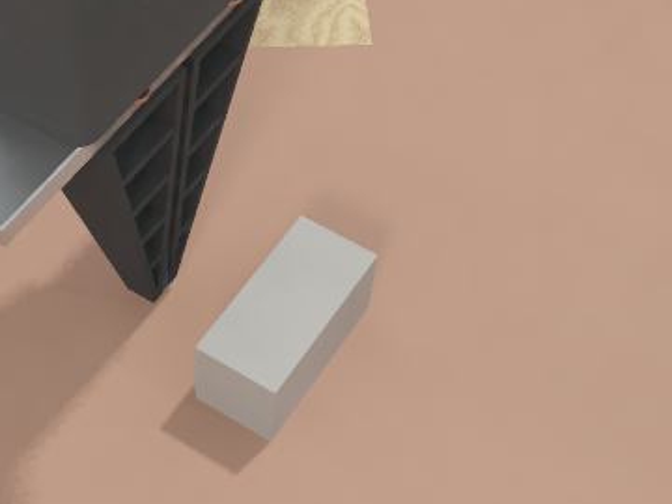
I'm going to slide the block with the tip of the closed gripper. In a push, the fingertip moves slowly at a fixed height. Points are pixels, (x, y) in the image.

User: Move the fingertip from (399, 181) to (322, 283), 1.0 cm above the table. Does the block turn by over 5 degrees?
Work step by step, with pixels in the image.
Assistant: In the image, it goes mostly down.
The center of mass is at (286, 326). Projected to the push's height, it's at (285, 330).
The push's line passes through the center of mass.
Pushing down, through the center of mass, slides it with almost no turn.
Answer: No
